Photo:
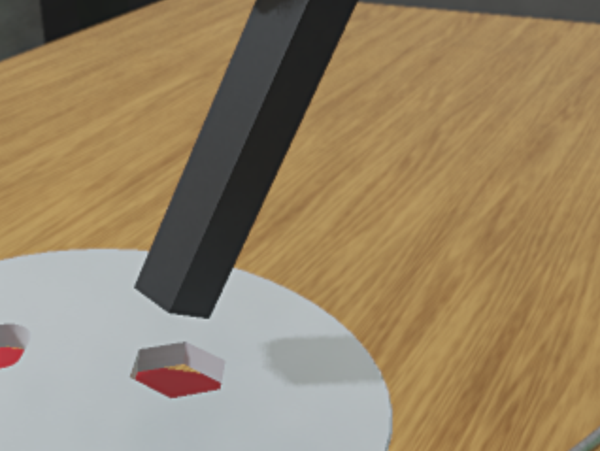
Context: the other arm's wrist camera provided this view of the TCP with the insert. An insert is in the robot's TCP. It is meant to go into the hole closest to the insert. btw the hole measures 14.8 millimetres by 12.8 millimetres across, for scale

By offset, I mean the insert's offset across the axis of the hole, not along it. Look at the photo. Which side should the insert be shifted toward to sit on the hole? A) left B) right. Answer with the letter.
B
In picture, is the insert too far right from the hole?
No
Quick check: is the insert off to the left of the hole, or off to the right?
It's off to the left.
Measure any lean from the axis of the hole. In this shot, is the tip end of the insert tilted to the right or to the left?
It's tilted to the left.
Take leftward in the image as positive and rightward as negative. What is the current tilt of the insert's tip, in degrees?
17.7°
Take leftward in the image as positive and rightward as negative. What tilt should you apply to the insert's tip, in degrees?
-17.7°
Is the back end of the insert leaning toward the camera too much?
No
